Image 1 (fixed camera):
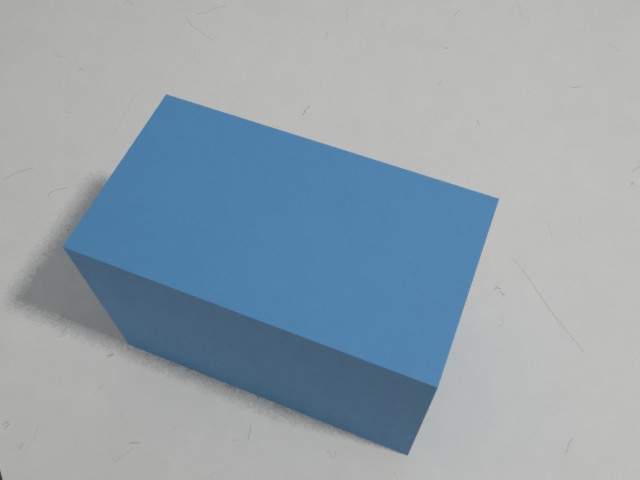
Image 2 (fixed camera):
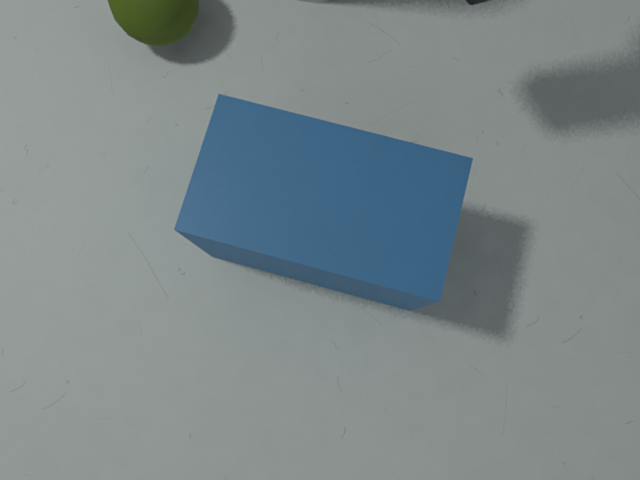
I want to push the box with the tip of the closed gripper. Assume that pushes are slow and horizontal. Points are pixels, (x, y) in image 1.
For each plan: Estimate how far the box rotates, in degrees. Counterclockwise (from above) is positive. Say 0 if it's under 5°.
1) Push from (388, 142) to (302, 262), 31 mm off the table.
0
